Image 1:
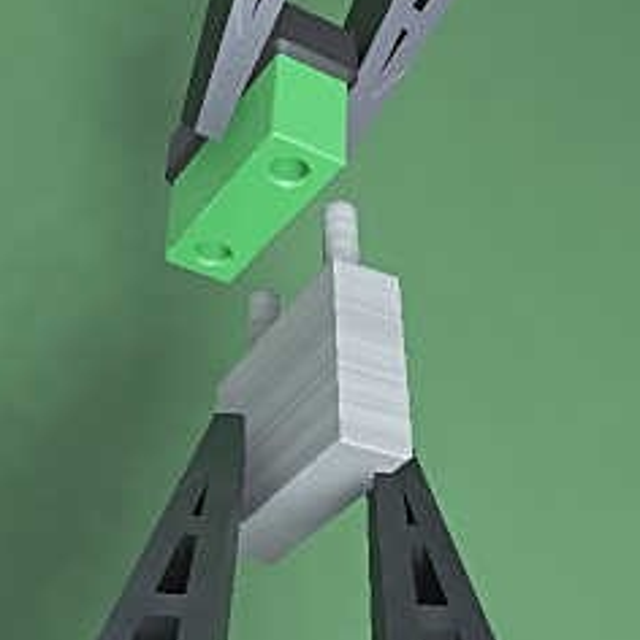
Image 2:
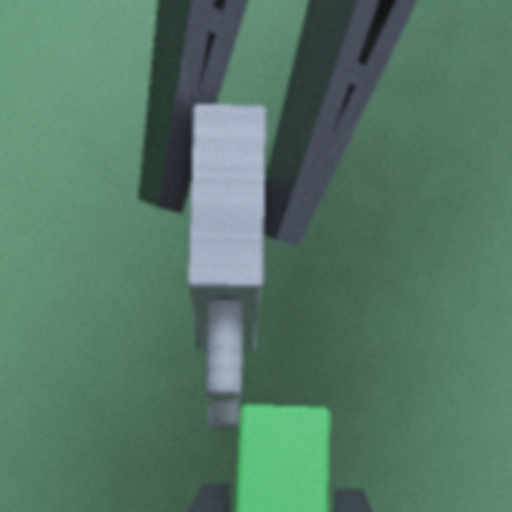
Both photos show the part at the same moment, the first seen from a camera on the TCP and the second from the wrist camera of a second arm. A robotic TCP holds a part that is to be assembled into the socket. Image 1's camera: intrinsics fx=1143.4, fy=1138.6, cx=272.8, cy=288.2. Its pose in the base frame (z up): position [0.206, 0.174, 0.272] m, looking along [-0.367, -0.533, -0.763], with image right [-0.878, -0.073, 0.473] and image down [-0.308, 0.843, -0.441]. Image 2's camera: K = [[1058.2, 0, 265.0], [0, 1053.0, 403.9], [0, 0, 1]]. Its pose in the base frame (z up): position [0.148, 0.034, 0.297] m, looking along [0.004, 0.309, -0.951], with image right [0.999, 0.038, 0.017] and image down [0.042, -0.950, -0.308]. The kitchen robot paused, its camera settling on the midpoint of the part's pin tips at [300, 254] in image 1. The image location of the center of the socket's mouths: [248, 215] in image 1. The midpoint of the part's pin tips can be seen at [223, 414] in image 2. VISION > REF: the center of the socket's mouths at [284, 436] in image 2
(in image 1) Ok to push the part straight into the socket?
Not yet. Tilt the part's rear end 3 deg left and 2 deg farther from the camera, pivoting on its leading end. Turn it 3 deg clockwise, as seen from its rear end. Shift the part 7.8 mm left and 4.6 mm closer to the camera. Then slide it straight in.

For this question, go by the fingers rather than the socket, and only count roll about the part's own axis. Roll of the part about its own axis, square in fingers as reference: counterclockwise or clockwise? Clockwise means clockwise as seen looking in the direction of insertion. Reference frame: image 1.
Clockwise

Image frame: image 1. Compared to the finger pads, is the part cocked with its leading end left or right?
Left
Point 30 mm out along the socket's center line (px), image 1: [234, 395]
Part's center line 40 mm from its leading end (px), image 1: [304, 502]
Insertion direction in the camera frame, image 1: [0.05, -0.82, 0.57]
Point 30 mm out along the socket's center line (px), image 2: [290, 248]
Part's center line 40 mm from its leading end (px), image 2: [229, 164]
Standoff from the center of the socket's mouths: 3.1 mm
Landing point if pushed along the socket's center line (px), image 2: [222, 435]
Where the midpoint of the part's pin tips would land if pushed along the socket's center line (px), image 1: [301, 237]

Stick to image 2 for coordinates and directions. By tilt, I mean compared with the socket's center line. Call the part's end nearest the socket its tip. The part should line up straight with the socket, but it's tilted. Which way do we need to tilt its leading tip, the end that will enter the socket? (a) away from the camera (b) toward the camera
b

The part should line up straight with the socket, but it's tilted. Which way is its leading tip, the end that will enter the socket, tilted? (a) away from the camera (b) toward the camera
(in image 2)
a
